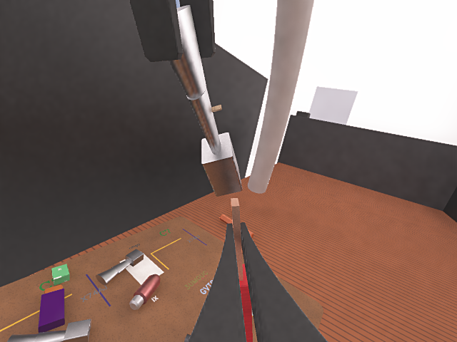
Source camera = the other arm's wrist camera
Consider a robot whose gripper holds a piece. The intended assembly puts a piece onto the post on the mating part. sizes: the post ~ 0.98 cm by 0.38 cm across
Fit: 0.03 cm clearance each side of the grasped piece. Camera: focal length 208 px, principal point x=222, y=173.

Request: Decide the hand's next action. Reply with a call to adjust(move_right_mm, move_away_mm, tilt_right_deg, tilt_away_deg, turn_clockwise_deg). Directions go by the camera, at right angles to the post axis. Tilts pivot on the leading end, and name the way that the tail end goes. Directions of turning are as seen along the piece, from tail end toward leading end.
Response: adjust(3.1, -5.6, 11, 26, -1)
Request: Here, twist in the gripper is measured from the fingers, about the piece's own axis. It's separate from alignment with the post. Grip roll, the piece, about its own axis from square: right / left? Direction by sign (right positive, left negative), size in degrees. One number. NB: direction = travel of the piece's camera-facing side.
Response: +19.6
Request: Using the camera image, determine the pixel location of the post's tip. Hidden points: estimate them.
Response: x=234, y=201
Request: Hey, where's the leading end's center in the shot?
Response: x=227, y=180
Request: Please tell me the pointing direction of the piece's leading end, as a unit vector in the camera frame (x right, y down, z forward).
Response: [0.25, 0.71, 0.66]
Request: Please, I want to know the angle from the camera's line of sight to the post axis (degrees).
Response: 65.1 degrees
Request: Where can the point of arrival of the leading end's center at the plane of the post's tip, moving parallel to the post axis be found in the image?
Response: x=228, y=197
